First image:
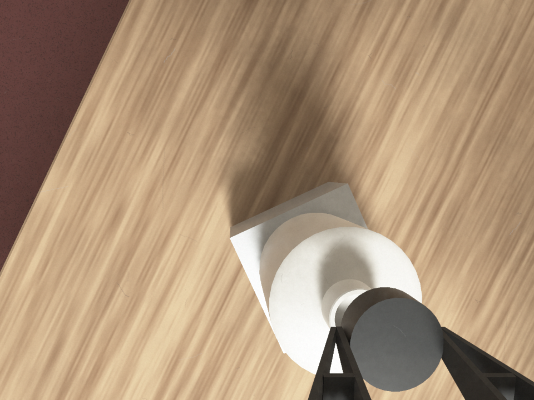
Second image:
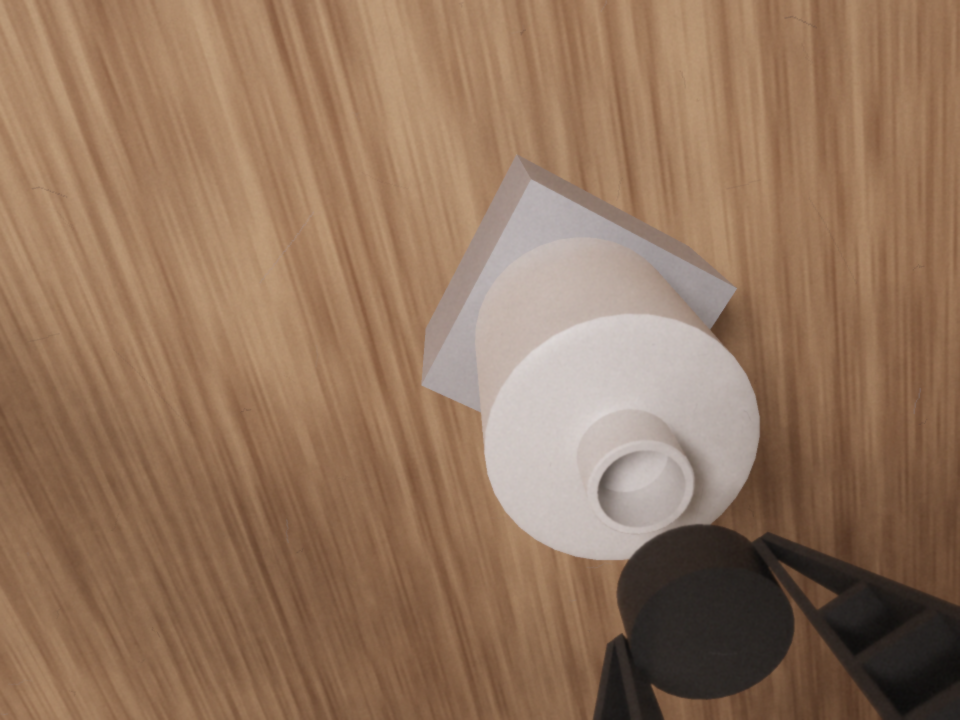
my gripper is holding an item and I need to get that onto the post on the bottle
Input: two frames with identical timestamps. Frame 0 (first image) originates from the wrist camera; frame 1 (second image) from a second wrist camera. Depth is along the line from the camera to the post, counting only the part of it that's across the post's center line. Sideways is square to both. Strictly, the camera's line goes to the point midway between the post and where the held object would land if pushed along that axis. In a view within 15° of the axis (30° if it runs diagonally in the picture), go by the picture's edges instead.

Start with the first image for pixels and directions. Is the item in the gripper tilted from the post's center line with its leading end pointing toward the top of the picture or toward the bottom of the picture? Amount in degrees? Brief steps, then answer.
Leading end at (383, 330)
10 mm back along its center line: (394, 341)
If it were straight, that would be at (394, 341)
The difference has a component of 0.2 px toward the bottom of the picture
At about 3.4 px/mm, that's 0.2 / 3.4 = 0.1 mm
Its back end leans asin(0.1 / 10) = 1° that way, so its leading end points toward the top of the picture
So: Up, 1°
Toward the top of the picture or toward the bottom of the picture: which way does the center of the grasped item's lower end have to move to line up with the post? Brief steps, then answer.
Leading end at (383, 330), post at (359, 318)
Gap along the axis ≈ 27.5 mm
Pushed straight on, it lands at (359, 305)
Its miss has a component of 13.5 px toward the top of the picture
Scale that way ≈ 2.67 px/mm
Offset = 13.5 / 2.67 = 5.1 mm
So: Down
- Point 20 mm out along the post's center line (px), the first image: (375, 337)
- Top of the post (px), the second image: (641, 489)
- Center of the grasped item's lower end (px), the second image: (691, 587)
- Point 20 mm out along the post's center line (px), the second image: (665, 545)
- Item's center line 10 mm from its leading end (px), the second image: (708, 625)
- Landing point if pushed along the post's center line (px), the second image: (655, 505)
